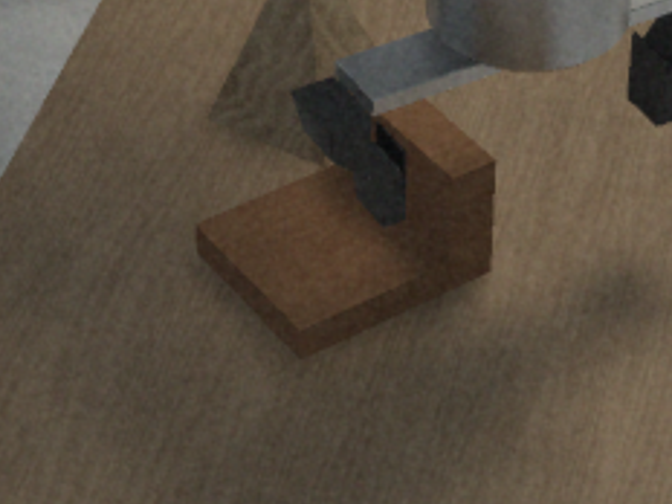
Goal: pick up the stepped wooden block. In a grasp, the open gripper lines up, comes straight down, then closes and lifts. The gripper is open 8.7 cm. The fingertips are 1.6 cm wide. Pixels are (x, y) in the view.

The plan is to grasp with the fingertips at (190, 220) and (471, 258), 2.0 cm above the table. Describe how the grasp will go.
A finger catches its edge, and pushes it aside.
